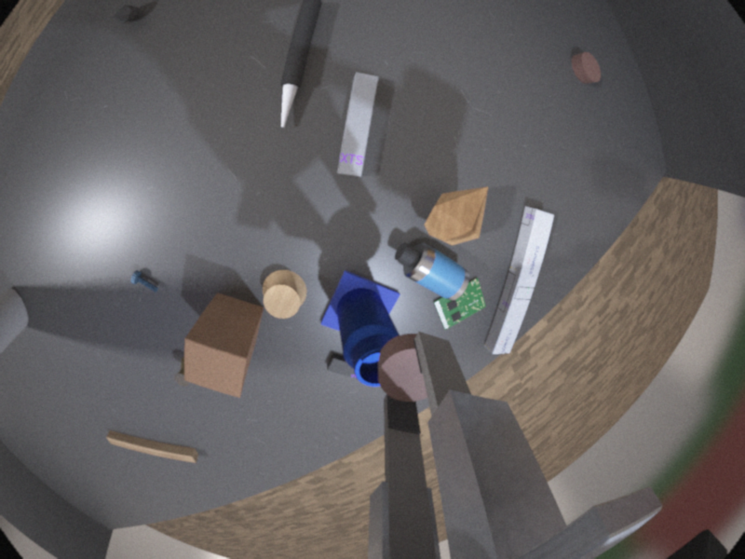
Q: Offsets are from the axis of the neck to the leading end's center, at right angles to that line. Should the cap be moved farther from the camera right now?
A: Yes
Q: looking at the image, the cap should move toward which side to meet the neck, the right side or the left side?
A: the left side
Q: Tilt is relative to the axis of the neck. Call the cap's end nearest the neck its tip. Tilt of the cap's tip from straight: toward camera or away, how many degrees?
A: Away, 7°
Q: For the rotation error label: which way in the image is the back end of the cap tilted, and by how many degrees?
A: Left, 10°
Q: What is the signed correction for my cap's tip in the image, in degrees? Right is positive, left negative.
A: -10°
